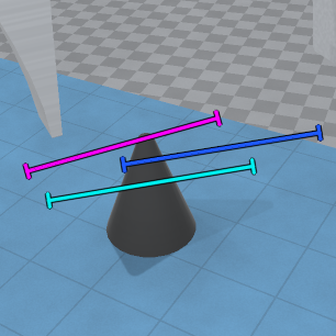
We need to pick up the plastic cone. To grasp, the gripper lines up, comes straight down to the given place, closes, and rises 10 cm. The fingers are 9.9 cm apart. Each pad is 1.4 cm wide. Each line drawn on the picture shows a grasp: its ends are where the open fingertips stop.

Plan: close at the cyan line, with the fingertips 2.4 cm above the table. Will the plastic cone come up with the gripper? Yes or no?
Yes
